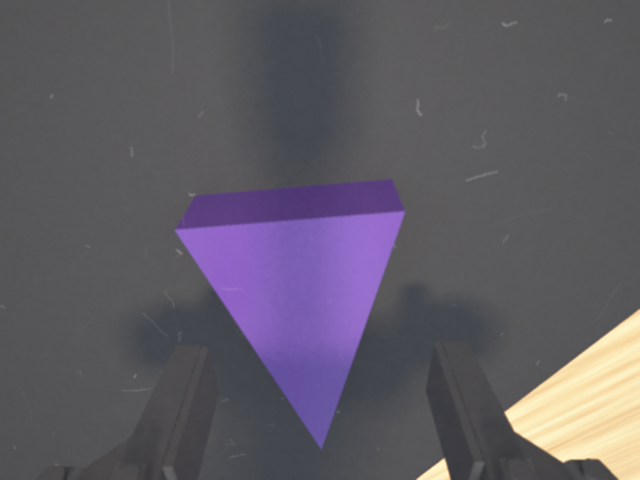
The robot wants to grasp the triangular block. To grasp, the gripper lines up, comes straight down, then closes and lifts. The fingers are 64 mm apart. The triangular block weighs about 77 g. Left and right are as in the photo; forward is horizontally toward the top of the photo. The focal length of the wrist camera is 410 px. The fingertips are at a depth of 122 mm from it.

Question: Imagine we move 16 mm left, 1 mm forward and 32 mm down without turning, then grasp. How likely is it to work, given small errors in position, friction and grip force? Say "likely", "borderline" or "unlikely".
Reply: borderline
